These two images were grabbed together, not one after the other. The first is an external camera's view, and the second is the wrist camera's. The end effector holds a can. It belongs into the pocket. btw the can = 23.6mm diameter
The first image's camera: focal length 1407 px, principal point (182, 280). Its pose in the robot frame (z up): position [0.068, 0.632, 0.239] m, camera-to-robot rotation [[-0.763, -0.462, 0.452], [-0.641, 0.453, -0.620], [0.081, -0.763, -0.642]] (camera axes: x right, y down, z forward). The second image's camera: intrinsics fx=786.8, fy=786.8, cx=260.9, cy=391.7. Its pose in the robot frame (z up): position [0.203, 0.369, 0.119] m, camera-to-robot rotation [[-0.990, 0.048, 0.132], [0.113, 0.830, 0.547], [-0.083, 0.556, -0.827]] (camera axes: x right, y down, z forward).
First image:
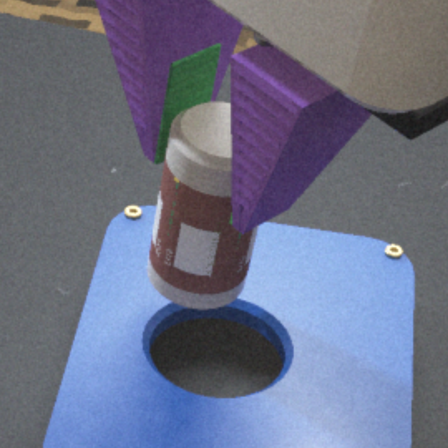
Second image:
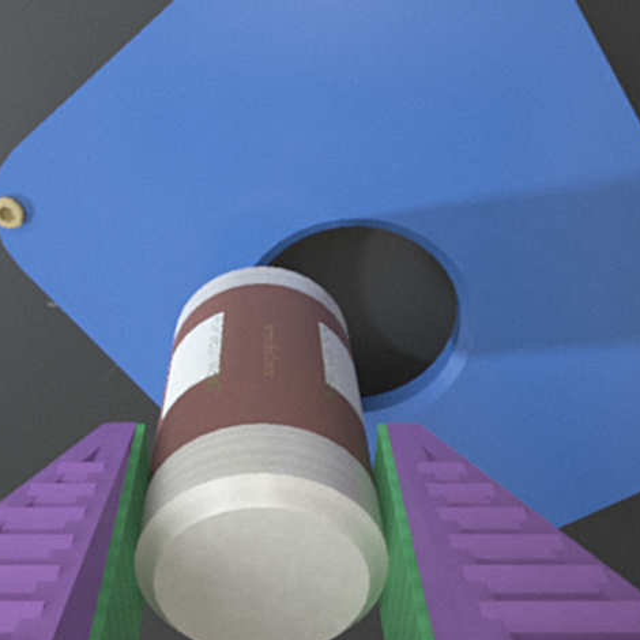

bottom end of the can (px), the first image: (195, 280)
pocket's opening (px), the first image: (218, 344)
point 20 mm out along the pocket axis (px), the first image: (226, 279)
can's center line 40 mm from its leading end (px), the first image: (221, 148)
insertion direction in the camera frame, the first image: [-0.08, 0.76, 0.64]
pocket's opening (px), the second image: (352, 332)
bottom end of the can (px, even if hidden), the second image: (261, 338)
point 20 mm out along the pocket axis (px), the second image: (353, 408)
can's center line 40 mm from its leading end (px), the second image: (261, 546)
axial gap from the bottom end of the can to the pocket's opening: 9 mm
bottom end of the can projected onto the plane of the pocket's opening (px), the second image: (266, 307)
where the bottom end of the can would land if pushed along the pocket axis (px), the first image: (191, 309)
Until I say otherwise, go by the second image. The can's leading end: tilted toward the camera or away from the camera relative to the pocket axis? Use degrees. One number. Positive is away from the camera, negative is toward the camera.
0
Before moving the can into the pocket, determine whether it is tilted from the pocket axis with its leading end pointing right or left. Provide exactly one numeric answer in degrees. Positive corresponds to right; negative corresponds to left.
-5
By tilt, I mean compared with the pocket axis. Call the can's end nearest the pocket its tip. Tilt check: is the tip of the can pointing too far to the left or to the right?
left
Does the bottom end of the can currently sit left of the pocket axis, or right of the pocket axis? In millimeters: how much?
left, 13 mm
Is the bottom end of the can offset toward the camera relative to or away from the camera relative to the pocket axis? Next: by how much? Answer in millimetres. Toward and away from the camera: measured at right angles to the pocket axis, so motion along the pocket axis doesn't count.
toward, 3 mm
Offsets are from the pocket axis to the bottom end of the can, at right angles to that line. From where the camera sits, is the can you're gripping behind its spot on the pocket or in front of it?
In front
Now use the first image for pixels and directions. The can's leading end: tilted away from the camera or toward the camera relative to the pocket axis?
away
